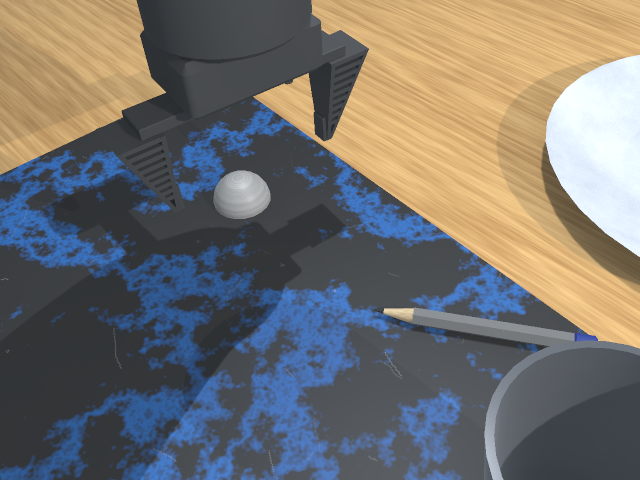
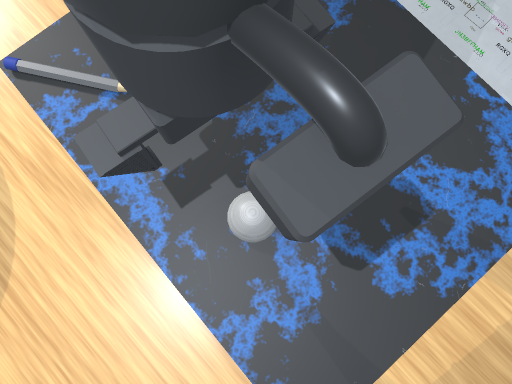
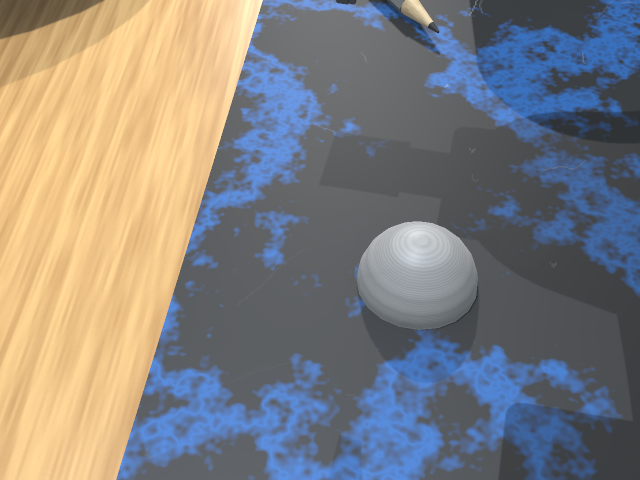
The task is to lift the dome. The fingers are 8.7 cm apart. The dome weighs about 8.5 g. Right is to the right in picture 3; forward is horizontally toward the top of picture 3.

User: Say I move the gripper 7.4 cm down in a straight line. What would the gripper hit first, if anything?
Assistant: The table
